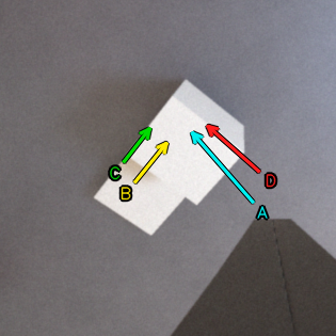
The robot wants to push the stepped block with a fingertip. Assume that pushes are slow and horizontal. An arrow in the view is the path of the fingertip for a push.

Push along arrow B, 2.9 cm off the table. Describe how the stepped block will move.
It slides, and turns clockwise by about 5° (seen from above).
